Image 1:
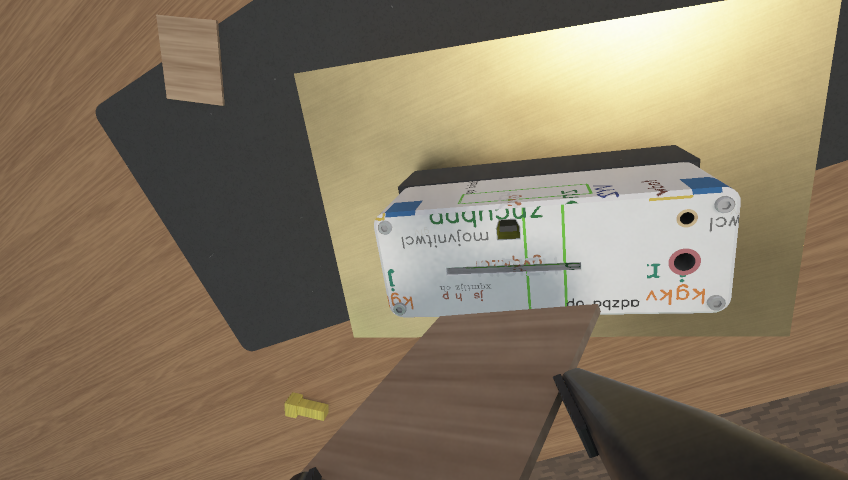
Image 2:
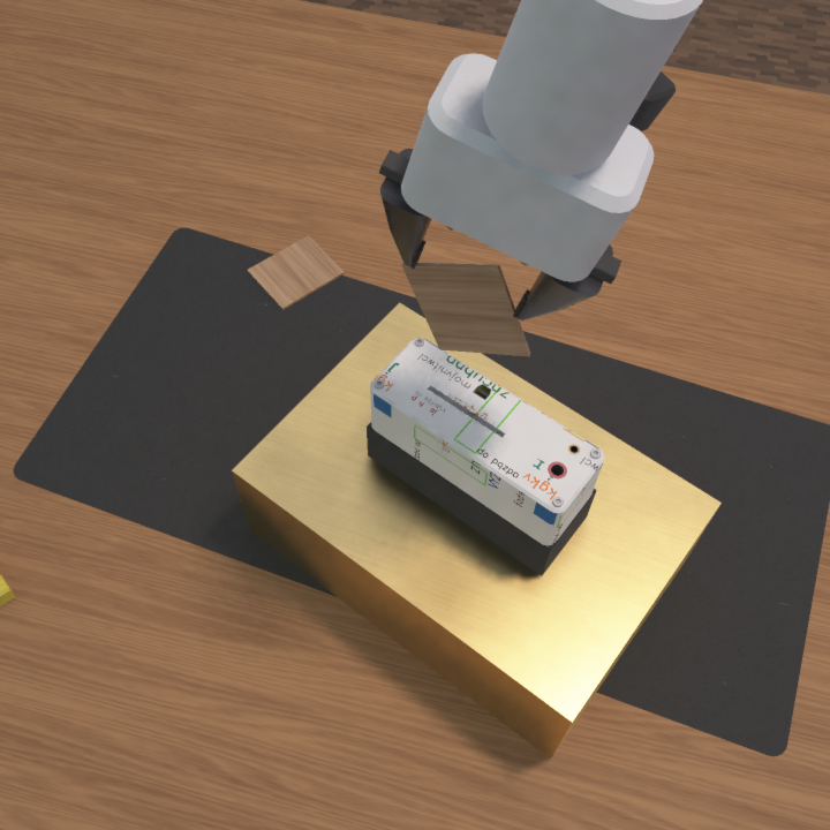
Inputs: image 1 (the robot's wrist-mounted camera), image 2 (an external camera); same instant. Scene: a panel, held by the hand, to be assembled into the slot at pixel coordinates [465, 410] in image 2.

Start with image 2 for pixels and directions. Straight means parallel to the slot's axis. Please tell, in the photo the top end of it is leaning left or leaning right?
left
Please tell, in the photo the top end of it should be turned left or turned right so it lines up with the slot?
right
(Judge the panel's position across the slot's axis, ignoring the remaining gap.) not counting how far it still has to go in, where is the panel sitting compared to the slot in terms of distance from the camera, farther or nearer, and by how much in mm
farther, 6.1 mm
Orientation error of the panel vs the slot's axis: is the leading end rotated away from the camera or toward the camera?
toward
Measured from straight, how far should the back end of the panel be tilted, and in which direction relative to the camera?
6°, toward the camera
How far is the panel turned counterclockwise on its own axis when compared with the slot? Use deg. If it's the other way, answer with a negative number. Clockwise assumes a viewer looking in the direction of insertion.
+17
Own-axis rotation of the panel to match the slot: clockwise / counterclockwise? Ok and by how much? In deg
clockwise, 17 deg
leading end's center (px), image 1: [510, 313]
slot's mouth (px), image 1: [511, 269]
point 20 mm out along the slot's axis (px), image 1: [509, 293]
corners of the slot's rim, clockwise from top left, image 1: [446, 268], [580, 262], [581, 269], [447, 274]
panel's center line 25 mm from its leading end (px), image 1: [470, 371]
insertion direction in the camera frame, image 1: [0.22, -0.36, 0.91]
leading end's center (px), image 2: [484, 351]
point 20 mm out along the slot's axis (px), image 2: [468, 390]
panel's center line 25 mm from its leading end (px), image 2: [470, 318]
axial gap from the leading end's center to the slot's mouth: 48.2 mm
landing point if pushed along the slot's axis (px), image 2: [477, 402]
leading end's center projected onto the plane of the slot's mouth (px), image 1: [515, 248]
